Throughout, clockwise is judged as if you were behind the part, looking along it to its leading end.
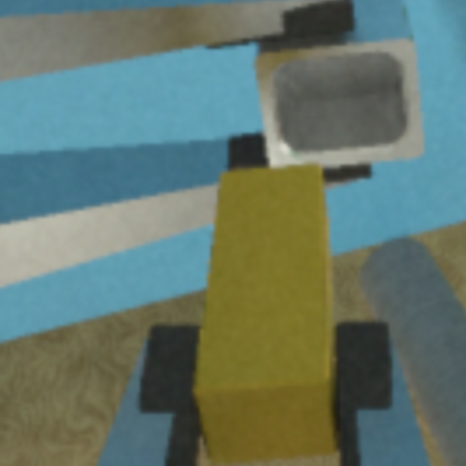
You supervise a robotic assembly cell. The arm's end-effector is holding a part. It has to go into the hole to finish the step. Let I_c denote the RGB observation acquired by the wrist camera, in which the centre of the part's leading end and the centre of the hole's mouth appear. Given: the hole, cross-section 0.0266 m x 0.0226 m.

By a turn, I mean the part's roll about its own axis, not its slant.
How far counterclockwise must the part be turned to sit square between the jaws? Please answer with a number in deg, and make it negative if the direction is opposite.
-5
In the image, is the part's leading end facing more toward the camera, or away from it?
Away
